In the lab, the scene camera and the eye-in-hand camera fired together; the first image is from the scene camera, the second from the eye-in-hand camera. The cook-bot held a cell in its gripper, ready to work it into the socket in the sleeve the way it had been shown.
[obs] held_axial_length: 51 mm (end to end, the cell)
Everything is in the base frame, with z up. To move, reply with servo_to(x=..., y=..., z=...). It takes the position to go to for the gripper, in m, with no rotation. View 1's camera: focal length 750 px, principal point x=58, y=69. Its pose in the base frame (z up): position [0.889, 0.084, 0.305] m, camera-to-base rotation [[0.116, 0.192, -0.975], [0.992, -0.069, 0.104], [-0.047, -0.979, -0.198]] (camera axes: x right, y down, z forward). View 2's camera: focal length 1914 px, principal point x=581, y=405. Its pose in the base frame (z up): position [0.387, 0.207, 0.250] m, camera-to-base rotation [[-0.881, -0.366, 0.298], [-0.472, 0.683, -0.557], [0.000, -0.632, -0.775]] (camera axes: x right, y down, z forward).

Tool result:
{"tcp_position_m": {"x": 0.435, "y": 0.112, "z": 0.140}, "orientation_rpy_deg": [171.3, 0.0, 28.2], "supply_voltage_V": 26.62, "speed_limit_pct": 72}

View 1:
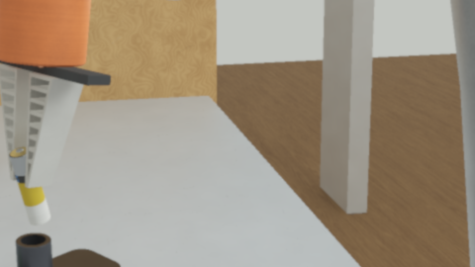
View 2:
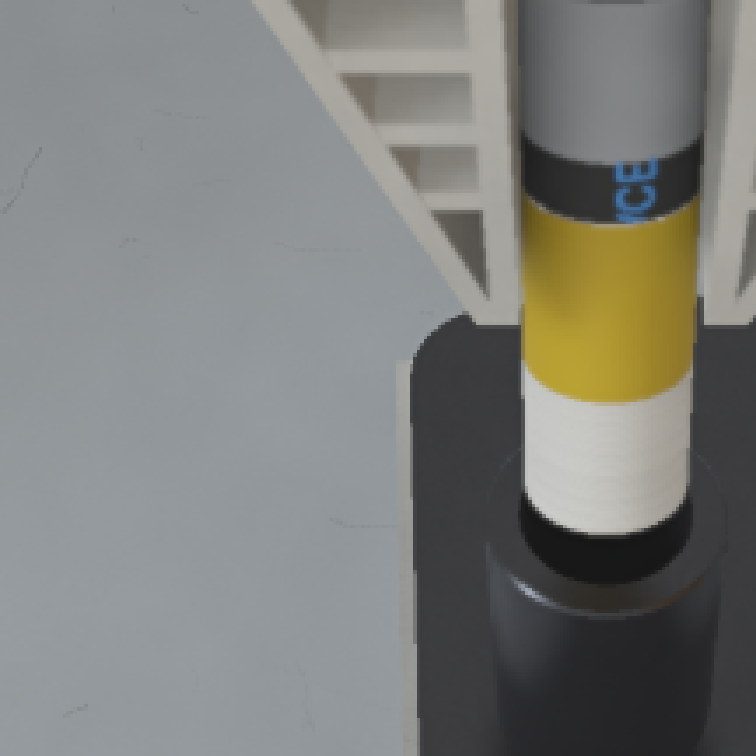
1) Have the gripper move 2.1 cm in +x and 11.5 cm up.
servo_to(x=0.456, y=0.112, z=0.255)

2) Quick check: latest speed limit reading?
72%
